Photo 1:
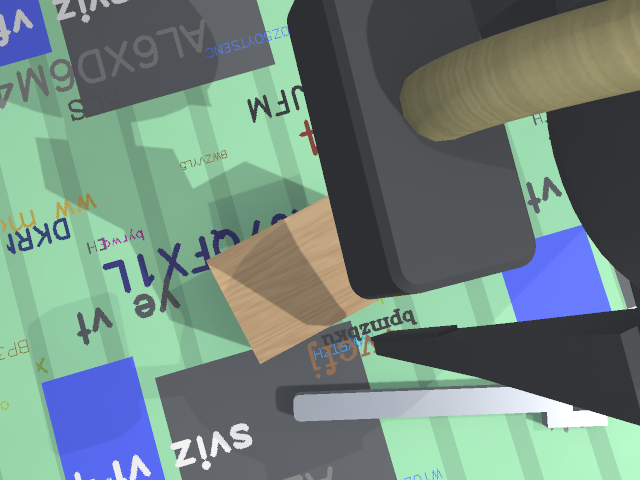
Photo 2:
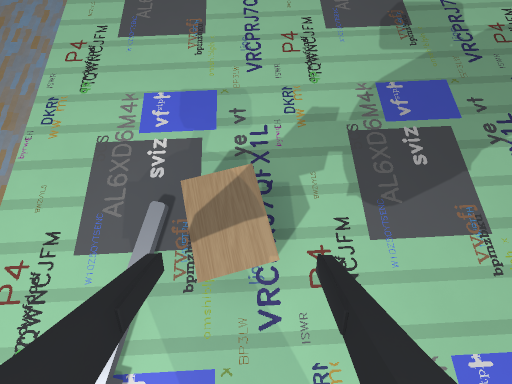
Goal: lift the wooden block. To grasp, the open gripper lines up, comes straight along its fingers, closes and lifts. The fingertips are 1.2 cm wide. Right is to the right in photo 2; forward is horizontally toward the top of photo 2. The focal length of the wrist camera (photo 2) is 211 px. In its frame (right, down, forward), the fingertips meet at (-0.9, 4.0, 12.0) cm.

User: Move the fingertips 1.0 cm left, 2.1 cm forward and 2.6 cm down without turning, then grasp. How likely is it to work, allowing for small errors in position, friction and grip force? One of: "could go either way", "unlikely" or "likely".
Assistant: likely

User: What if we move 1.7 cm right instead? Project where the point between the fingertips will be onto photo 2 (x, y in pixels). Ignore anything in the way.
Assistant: (269, 261)
